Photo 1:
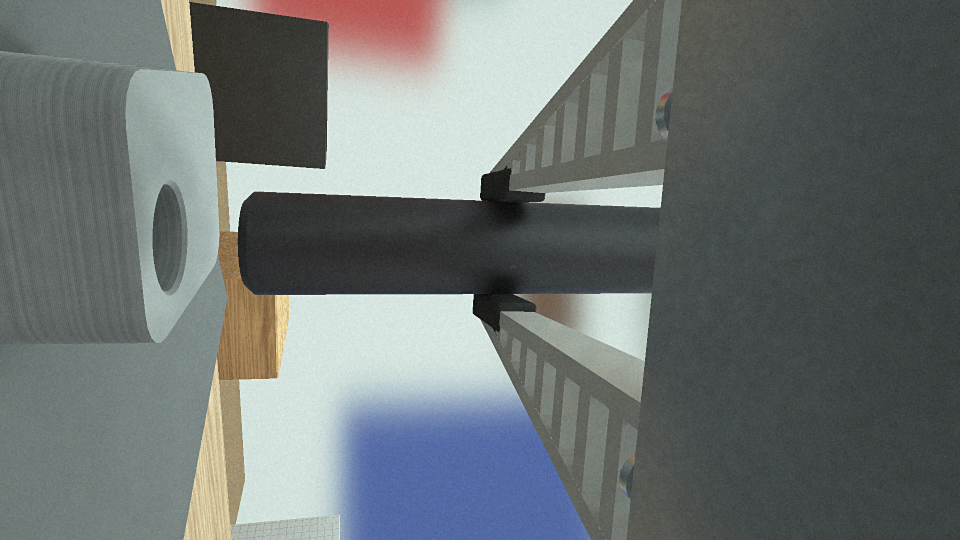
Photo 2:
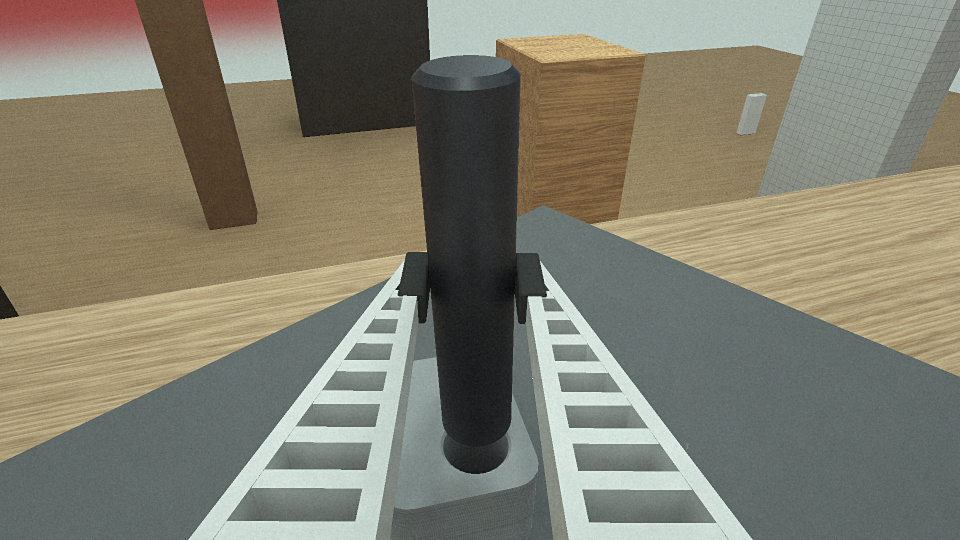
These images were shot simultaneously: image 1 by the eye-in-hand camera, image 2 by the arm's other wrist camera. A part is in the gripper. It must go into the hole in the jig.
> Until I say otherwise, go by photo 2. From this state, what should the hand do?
Move the part 3 mm farther from the camera. Then push it straight in.
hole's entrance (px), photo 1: (171,238)
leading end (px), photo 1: (246,243)
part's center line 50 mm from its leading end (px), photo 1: (461,247)
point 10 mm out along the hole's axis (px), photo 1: (220,240)
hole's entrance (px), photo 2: (475,443)
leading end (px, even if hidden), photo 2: (476,421)
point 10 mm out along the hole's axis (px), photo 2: (475,425)
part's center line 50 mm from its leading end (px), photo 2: (473,306)
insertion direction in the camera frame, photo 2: [0.00, 0.83, 0.55]
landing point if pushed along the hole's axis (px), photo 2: (476,451)
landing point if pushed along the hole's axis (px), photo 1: (167,240)
